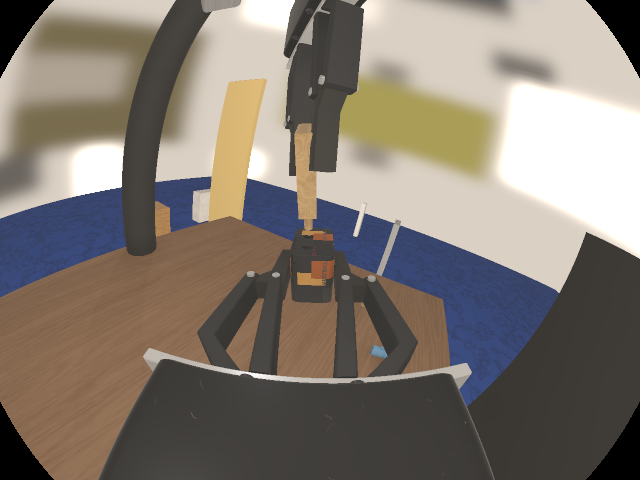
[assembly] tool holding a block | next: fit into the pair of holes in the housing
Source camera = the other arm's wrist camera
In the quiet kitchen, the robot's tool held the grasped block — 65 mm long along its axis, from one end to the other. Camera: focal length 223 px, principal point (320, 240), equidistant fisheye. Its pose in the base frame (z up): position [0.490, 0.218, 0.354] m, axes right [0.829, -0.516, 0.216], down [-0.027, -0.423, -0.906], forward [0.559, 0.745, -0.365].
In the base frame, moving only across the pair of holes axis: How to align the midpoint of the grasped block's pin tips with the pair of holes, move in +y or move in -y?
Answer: -y

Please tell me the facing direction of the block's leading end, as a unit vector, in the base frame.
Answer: [0.33, 0.14, -0.93]

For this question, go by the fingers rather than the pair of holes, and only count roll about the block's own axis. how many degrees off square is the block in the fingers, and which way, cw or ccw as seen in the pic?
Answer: 21° cw

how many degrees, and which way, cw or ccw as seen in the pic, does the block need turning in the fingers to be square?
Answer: 21° ccw

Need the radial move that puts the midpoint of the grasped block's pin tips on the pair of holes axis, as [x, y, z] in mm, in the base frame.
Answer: [-3.1, -4.7, -0.1]

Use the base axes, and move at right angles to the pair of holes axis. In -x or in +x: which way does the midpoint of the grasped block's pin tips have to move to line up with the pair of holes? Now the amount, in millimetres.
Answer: 3.1 mm -x

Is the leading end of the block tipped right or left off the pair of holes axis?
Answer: Right

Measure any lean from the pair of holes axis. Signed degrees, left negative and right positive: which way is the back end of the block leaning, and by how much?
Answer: -2°

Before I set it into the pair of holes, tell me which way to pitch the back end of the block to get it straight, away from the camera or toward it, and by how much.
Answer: Away from the camera by 16°

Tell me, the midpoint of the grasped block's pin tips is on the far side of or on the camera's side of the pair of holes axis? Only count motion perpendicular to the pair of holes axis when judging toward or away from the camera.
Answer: Far side

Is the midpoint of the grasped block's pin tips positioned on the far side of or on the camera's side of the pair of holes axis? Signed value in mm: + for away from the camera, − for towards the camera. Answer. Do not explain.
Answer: 5.6

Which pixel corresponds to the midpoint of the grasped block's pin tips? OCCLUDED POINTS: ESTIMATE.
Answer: (308, 220)

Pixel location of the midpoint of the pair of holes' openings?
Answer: (307, 241)

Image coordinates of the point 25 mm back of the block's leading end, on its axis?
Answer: (307, 189)

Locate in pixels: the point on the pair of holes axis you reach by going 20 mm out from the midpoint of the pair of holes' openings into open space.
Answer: (308, 214)

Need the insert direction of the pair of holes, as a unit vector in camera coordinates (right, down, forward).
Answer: [-0.03, 0.92, 0.39]

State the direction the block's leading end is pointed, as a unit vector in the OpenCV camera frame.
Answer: [0.00, 0.78, 0.63]

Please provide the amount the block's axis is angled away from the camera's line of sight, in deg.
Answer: 56

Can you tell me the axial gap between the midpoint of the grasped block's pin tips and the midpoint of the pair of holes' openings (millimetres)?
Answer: 13.8

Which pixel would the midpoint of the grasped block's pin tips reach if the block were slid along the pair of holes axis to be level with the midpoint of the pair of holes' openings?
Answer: (308, 238)
